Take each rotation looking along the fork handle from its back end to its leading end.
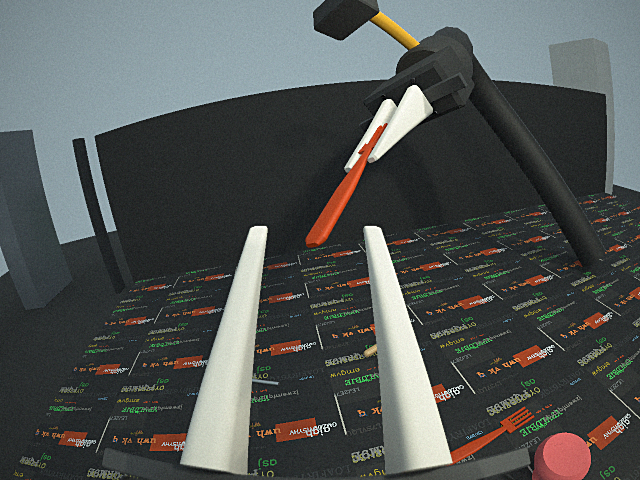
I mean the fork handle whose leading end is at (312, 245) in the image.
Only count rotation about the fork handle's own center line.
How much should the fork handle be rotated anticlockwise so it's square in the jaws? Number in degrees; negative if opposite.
-7
